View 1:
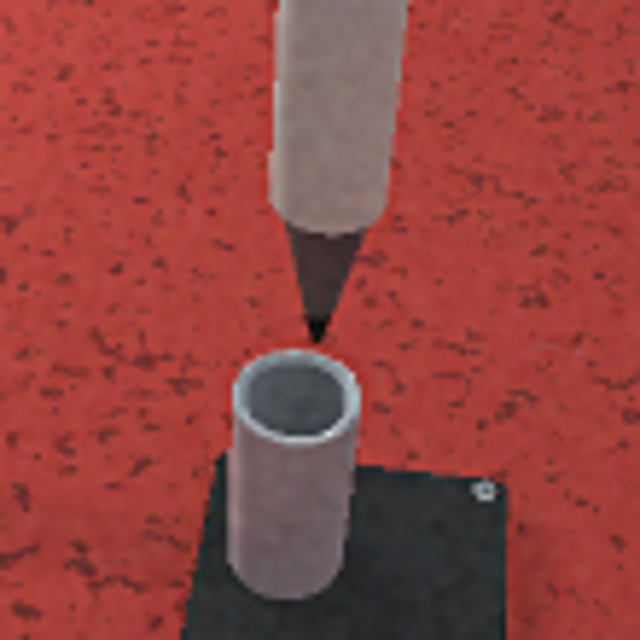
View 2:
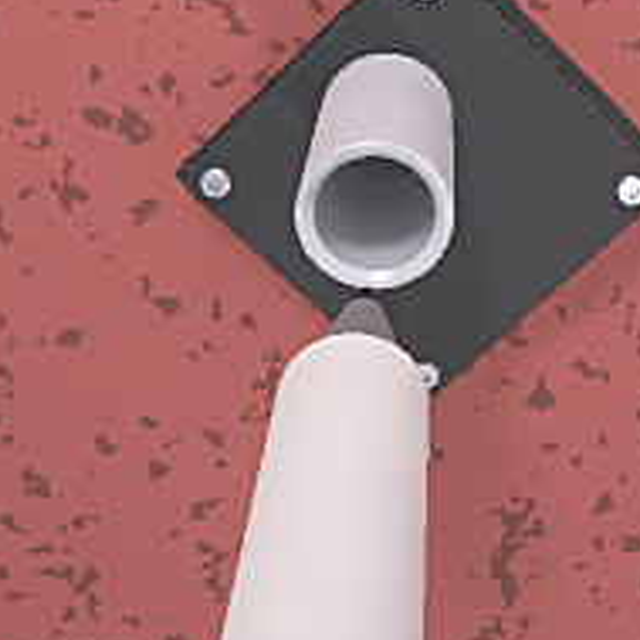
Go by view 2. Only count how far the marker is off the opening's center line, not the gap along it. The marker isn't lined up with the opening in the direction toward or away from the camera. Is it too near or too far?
Too far
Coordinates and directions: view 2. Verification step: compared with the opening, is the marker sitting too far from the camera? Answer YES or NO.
YES
